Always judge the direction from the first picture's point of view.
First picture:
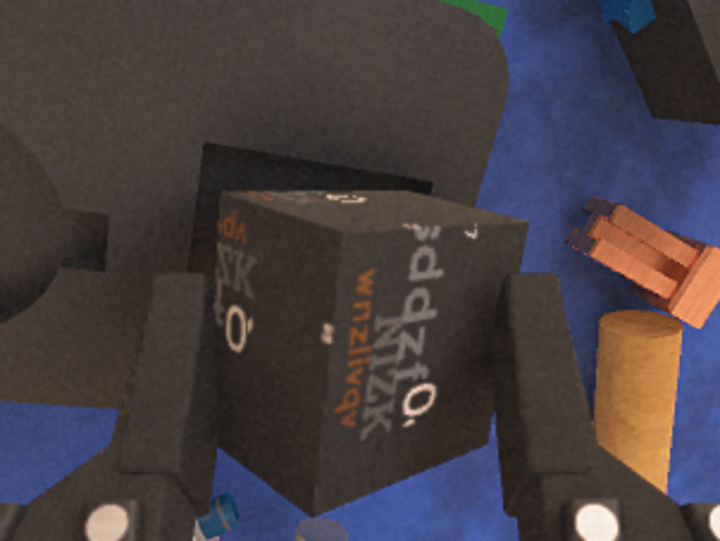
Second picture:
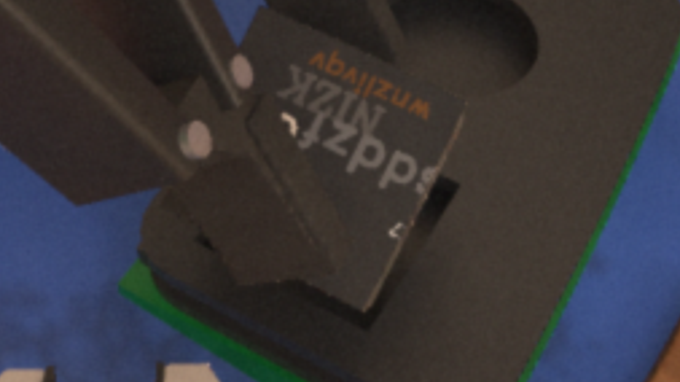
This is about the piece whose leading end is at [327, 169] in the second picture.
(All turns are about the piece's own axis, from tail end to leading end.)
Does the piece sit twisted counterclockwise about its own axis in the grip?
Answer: No

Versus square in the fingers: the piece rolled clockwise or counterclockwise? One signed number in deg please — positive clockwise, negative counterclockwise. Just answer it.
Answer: 10
